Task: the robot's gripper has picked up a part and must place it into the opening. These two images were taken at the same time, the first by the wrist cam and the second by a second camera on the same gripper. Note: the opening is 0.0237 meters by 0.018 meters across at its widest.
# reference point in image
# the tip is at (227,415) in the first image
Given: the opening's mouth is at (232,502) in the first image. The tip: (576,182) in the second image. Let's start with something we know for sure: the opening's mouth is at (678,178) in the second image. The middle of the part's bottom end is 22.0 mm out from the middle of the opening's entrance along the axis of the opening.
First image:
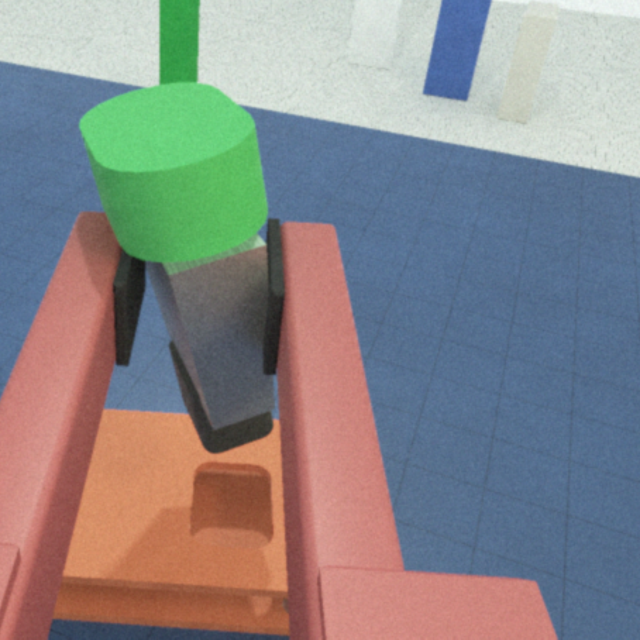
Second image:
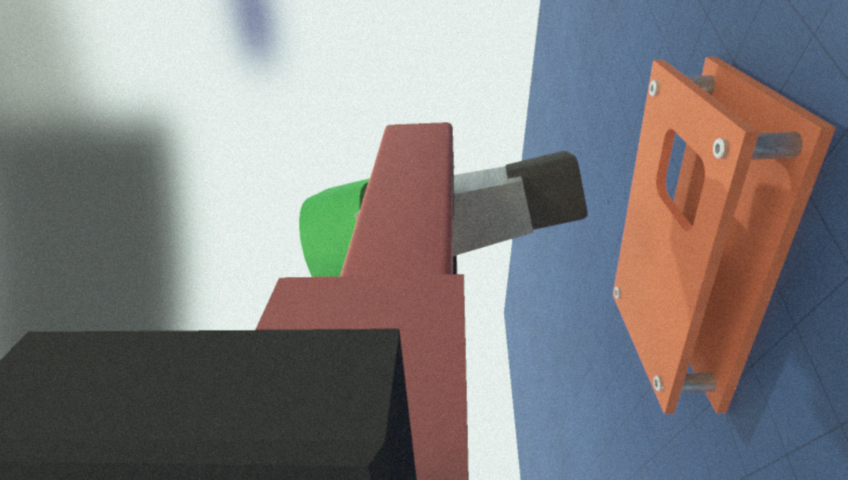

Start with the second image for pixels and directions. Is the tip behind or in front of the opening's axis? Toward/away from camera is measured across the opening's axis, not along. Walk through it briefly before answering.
The second image: tip at (576,182), opening at (678,178)
The first image: tip at (227,415), opening at (232,502)
Let g be the gap along the axis, d the offset away from the second image's camera, and s the offset downward in the second image
s ≈ -0.1 mm
In the second image it looks 22.3 mm out along the axis: 0.92 g + 0.38 d = 22.3
In the first image it looks -2.5 mm across the axis (right is positive): -0.5 d - 0.86 s = -2.5
Solving: g = 22.1 mm, d = 5.2 mm
So: Behind

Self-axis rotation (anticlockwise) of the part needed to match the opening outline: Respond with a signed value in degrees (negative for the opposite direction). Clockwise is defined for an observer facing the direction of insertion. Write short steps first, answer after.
Across its tip, its midline runs from (571,153) to (582,210)
Matched to the opening, that would run from (573,156) to (580,207)
So it's rolled about 20° anticlockwise
So: -20

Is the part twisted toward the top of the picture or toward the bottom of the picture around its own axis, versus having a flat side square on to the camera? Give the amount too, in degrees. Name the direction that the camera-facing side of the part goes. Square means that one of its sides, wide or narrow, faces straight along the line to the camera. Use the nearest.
Down, 10°

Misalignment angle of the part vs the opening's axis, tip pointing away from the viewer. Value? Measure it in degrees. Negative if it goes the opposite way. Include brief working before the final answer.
If it were straight, the part would be seen about 77° from end-on
It's seen about 84° from end-on
Its rear end leans 84 - 77 = 7° away from the viewer, so its tip points toward the viewer
So: -7

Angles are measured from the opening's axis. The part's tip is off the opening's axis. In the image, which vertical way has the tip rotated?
Up

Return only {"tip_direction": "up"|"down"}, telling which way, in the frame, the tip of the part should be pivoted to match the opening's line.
{"tip_direction": "down"}

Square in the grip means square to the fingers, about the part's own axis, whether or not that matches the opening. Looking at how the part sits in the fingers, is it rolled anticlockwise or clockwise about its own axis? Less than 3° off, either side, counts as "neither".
Anticlockwise
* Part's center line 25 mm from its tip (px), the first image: (205,319)
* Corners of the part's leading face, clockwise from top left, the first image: (183,398), (244,377), (276,433), (209,457)
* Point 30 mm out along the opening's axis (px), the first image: (240,403)
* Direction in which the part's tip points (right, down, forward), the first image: [0.19, 0.82, 0.54]
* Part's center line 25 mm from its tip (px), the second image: (477,205)
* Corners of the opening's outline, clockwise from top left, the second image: (667,123), (708,165), (689,238), (653,189)
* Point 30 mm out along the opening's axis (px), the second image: (547,184)
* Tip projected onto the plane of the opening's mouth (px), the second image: (668,178)
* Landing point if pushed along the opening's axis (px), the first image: (222,485)

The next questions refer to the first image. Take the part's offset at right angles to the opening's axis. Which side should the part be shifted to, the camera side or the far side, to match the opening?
The camera side, 4.6 mm.
